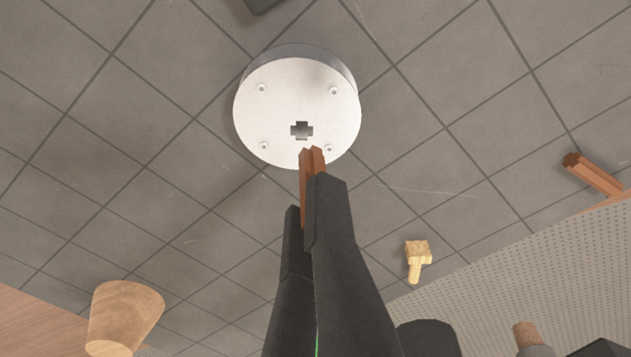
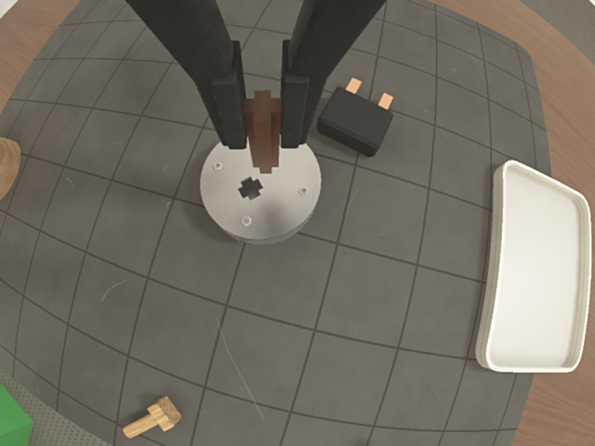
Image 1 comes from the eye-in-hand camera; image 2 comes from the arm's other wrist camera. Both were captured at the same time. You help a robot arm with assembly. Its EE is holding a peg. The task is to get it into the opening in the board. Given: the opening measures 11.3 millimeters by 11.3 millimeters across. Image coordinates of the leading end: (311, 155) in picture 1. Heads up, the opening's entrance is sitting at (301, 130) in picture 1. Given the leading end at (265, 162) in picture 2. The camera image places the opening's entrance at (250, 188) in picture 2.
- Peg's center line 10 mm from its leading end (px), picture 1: (312, 170)
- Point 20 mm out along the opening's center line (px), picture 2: (245, 172)
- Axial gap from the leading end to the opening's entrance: 31.0 mm
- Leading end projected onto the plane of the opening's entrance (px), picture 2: (269, 188)
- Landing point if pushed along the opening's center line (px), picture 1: (311, 116)
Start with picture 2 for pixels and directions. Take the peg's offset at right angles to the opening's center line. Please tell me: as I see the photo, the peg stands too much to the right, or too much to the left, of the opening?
Too much to the right
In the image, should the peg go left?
Yes
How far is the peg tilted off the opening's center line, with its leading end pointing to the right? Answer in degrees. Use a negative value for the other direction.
-1
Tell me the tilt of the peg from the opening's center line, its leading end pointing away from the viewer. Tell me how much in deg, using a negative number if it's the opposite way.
+3
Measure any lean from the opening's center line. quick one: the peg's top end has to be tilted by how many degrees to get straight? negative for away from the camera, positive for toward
-3°
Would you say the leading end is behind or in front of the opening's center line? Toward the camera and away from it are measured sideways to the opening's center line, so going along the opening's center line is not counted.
In front
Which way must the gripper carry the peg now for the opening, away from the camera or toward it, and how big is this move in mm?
Away from the camera, 2.3 mm.
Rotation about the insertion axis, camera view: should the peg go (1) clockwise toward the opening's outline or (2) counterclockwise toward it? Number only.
2
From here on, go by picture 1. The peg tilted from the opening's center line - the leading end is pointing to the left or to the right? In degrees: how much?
Left, 3 degrees
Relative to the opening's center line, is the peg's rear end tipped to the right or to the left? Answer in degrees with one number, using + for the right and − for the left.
+3
